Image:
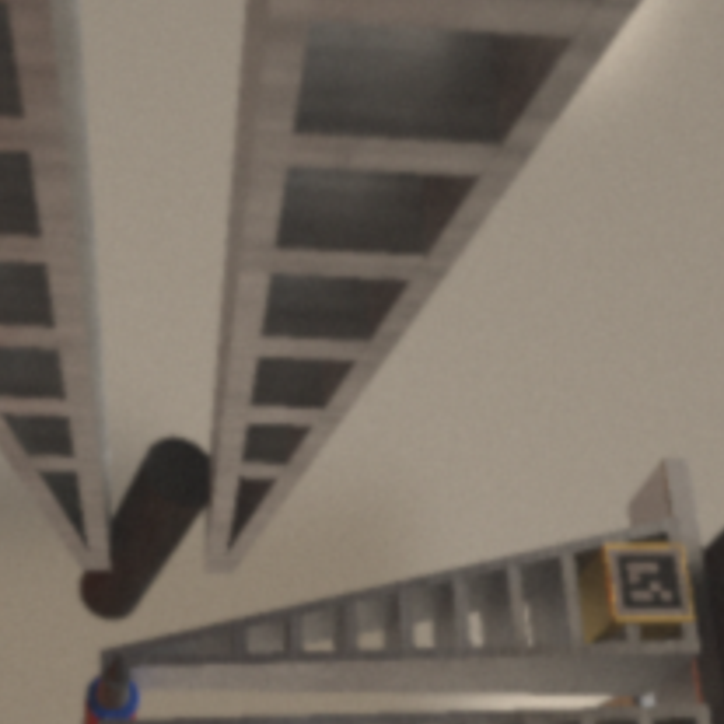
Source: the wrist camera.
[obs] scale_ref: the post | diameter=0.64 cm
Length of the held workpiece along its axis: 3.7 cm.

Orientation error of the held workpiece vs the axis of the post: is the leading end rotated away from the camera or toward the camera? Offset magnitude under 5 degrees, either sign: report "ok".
ok
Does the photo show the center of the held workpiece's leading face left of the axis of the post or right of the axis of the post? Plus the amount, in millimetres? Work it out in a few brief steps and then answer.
Leading end at (108,592), post at (118,658)
Gap along the axis ≈ 21.9 mm
Pushed straight on, it lands at (102,646)
Its miss has a component of 17.7 px left
Scale that way ≈ 5.52 px/mm
Offset = 17.7 / 5.52 = 3.2 mm
Answer: 3.2 mm left
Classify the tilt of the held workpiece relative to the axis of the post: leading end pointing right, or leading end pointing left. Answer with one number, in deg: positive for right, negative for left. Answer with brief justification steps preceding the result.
Leading end at (108,592)
30 mm back along its center line: (165,497)
If it were straight, that would be at (119,492)
The difference has a component of 46.4 px right
At about 7.48 px/mm, that's 46.4 / 7.48 = 6.2 mm
Its tail end leans asin(6.2 / 30) = 12° that way, so its leading end points left
Answer: -12
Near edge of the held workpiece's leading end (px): (104,620)
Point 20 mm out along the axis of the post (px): (125,611)
